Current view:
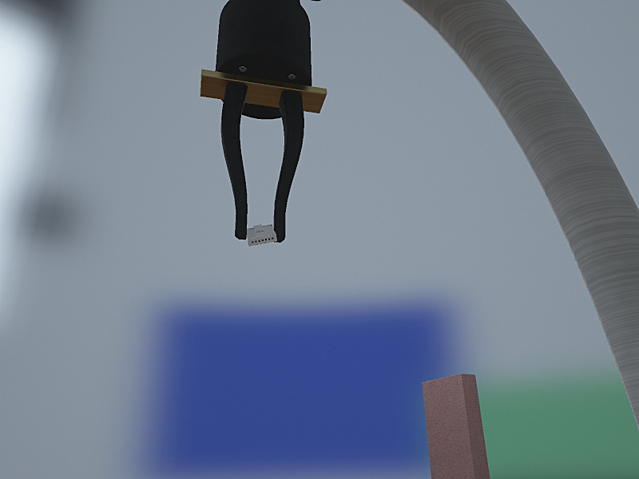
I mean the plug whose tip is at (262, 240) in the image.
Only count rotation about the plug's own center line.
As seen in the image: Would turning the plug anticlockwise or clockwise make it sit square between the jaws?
Clockwise

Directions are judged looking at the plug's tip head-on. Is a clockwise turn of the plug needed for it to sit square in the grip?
Yes
